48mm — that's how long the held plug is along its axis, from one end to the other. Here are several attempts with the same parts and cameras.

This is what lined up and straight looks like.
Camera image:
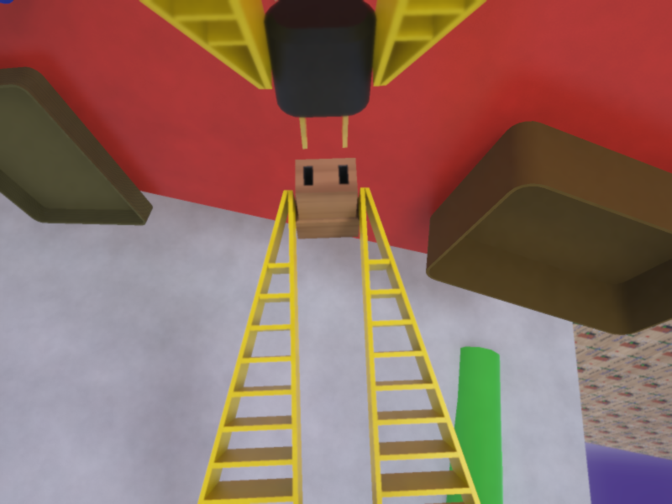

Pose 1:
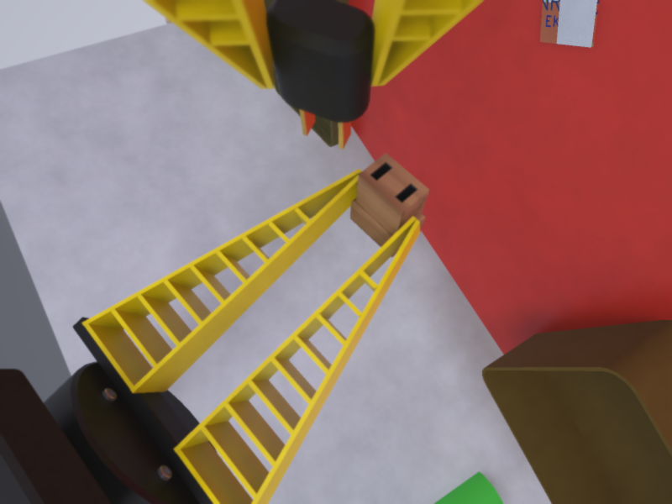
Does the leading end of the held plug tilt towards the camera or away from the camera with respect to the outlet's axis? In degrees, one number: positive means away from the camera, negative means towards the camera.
+4
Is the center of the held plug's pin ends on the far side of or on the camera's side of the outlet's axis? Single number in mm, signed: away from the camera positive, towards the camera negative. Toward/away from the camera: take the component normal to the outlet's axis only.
+1.8
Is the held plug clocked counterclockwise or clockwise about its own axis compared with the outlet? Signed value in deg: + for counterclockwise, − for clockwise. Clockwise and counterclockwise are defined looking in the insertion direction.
+23
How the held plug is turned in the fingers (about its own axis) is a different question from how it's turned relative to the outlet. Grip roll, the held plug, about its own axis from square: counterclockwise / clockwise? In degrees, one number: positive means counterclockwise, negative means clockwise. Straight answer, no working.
-26
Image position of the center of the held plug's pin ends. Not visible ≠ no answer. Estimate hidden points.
(327, 135)
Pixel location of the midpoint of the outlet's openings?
(393, 182)
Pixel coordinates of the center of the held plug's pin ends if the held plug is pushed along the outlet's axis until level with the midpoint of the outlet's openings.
(328, 172)
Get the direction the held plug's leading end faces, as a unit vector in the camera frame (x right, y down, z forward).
[0.01, 0.35, 0.94]

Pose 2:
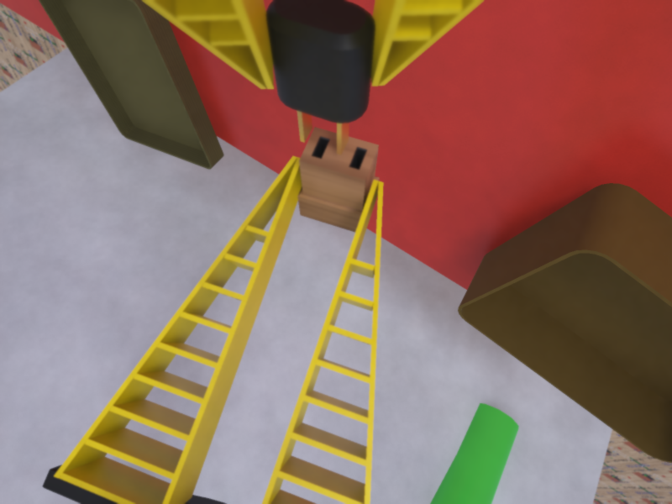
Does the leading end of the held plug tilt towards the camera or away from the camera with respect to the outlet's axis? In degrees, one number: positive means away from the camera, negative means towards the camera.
0
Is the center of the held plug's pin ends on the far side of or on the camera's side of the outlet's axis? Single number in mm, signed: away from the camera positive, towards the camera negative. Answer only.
+3.9
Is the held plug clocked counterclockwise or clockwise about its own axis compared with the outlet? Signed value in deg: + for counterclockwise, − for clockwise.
-3
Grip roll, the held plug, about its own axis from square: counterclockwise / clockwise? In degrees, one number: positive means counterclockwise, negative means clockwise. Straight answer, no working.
-25
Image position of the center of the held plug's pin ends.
(324, 141)
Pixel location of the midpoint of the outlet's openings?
(339, 152)
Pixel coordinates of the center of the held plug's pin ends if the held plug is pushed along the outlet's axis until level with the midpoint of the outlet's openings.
(324, 143)
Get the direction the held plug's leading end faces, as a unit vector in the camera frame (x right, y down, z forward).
[-0.01, 0.42, 0.91]

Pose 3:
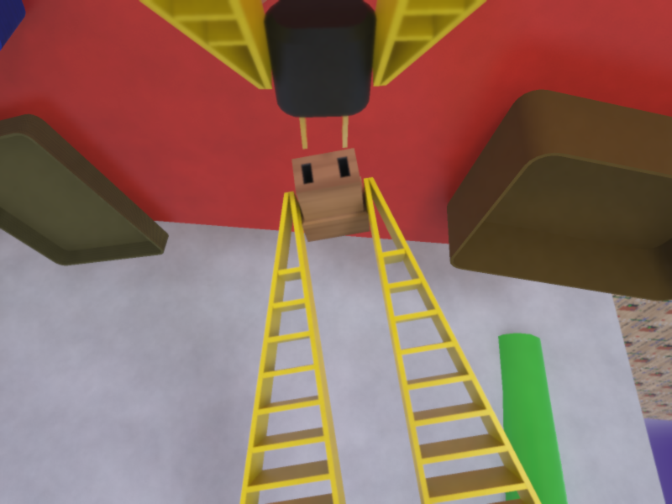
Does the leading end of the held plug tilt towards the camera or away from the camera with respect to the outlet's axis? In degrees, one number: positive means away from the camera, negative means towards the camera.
+2
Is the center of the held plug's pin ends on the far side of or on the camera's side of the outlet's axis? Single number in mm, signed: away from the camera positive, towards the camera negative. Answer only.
+2.9
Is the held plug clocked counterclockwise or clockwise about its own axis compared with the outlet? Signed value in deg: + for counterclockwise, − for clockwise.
-6
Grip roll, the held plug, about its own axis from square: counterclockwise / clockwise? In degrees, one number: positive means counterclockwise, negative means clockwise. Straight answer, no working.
0
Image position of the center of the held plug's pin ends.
(324, 140)
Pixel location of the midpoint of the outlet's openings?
(325, 170)
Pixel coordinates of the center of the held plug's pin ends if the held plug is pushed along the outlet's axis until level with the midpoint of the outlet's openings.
(328, 162)
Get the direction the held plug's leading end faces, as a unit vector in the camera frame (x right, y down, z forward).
[0.00, 0.42, 0.91]

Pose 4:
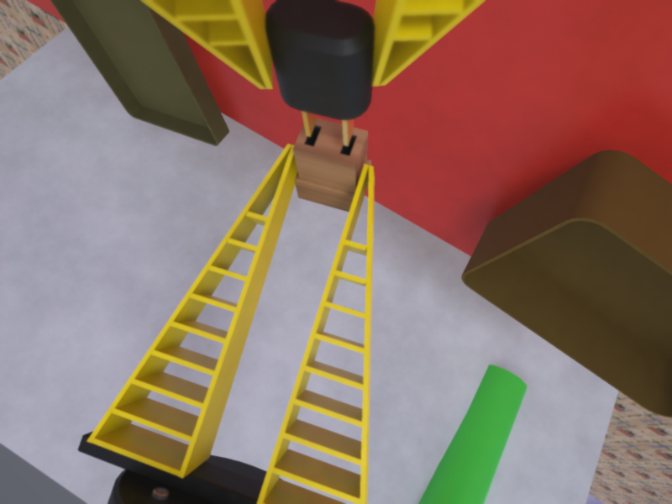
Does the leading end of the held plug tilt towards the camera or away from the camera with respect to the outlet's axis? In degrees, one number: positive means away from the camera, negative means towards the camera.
+1
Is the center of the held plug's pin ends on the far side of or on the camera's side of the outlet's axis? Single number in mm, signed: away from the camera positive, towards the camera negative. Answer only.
-1.9
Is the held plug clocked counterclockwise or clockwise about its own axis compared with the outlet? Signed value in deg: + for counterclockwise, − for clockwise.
+1
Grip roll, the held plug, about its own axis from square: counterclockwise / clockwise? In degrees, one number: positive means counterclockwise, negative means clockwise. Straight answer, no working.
-20
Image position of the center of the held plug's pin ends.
(329, 133)
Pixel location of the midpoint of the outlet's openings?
(330, 140)
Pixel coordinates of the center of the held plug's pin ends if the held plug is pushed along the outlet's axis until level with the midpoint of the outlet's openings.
(330, 144)
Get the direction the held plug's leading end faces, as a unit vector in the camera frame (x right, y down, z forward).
[0.04, 0.33, 0.94]

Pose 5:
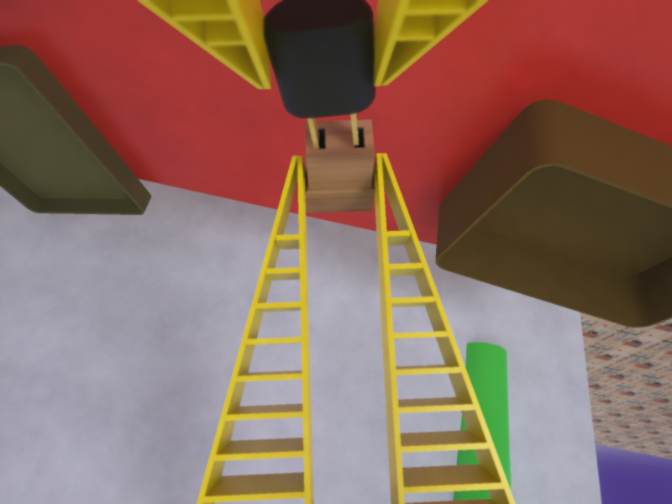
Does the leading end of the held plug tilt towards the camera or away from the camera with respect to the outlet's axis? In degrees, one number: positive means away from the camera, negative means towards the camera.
+1
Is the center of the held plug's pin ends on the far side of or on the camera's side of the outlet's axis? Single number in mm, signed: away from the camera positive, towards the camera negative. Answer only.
-1.6
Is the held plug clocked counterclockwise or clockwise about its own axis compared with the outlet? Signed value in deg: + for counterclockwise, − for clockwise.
0
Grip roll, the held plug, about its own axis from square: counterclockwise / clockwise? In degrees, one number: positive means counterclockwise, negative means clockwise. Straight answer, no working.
0
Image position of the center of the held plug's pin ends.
(336, 139)
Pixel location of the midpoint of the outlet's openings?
(339, 137)
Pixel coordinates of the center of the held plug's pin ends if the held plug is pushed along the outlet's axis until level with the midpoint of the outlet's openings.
(336, 141)
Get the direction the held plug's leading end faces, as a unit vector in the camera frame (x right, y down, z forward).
[0.10, 0.40, 0.91]

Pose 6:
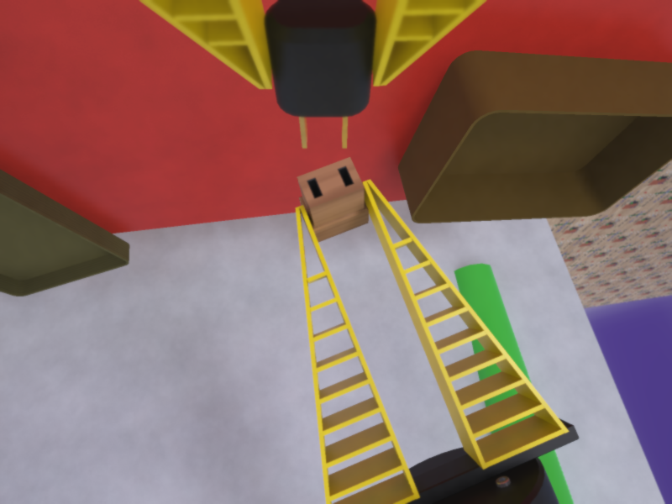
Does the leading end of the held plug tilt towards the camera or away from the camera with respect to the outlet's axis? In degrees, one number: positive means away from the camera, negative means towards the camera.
-5
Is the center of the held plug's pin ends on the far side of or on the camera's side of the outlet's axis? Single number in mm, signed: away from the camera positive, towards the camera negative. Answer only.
-0.3
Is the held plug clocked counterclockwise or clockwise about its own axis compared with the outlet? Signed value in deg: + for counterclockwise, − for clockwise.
-22
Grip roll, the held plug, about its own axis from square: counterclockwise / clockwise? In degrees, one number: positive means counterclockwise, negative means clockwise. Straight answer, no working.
-2
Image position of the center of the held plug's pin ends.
(324, 140)
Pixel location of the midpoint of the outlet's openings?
(330, 182)
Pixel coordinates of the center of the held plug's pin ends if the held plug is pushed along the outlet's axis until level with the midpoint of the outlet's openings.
(330, 182)
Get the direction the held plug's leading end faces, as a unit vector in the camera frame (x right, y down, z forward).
[0.00, 0.42, 0.91]

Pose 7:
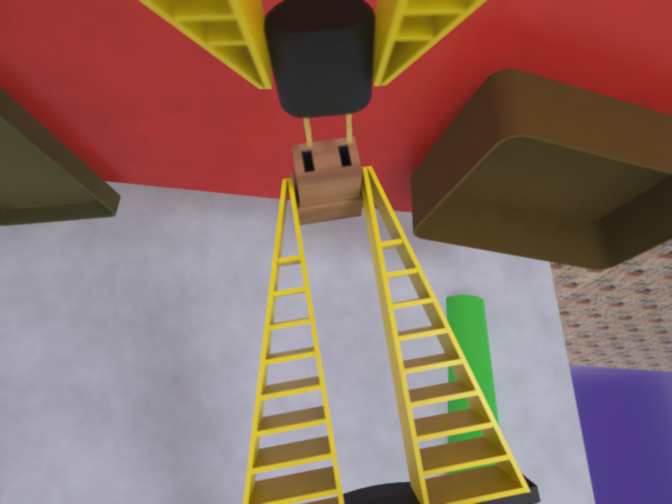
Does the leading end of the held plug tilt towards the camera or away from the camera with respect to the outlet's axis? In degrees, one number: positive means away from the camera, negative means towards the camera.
-3
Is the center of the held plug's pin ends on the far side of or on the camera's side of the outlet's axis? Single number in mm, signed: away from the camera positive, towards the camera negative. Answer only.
+2.4
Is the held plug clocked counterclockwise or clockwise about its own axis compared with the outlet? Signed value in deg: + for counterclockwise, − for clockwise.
-5
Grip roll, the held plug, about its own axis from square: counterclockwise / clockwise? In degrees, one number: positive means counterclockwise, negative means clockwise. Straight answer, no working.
+2
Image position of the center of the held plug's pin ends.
(329, 137)
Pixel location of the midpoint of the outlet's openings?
(326, 158)
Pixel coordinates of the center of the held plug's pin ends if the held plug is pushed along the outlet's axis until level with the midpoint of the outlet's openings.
(329, 152)
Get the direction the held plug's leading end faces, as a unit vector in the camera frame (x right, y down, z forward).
[0.03, 0.38, 0.92]
